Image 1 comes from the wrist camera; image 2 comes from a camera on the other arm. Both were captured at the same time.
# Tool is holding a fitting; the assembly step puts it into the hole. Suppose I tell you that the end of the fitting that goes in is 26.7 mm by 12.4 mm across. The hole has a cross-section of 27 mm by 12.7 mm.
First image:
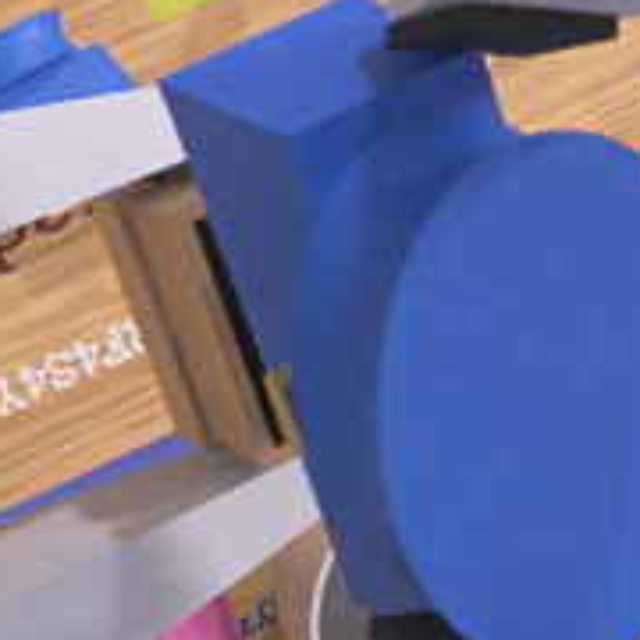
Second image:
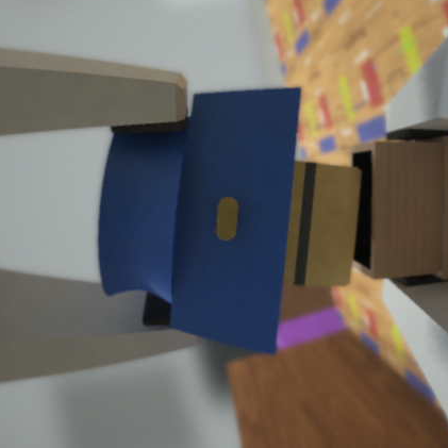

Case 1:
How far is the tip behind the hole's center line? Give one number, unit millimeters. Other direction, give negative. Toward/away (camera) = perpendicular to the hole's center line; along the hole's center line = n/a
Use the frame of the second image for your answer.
1.1
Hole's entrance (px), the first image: [285, 314]

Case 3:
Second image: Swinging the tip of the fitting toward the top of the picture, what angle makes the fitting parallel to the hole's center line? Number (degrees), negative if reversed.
6

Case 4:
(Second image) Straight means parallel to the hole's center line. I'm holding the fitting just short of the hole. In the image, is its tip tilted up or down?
Down
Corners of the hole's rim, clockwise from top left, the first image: [191, 222], [295, 177], [372, 401], [274, 448]
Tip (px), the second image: [347, 225]

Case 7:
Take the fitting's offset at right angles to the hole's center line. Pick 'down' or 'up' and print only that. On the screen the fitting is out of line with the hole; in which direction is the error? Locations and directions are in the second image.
down

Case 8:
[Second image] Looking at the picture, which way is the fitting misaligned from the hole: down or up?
Down
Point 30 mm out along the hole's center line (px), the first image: [410, 352]

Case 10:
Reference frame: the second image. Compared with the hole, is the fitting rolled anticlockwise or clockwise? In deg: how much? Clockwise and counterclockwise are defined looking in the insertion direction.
3 degrees anticlockwise

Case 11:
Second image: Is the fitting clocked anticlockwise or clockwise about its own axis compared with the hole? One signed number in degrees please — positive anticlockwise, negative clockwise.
3

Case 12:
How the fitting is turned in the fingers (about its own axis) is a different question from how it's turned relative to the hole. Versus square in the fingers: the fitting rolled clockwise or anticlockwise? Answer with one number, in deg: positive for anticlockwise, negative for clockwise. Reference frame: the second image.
25
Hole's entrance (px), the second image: [361, 208]

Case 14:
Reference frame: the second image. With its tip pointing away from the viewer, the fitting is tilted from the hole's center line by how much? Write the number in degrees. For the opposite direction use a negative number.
1
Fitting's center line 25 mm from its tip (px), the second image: [241, 216]
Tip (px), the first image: [289, 281]
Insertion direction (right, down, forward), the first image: [-0.18, -0.04, 0.98]
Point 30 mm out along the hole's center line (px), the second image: [233, 210]
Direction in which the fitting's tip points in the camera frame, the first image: [-0.21, -0.14, 0.97]
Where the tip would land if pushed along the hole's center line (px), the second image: [360, 225]
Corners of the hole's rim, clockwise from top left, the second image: [352, 153], [372, 149], [370, 270], [351, 259]
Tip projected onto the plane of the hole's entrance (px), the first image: [278, 278]
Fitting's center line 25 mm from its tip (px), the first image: [401, 333]
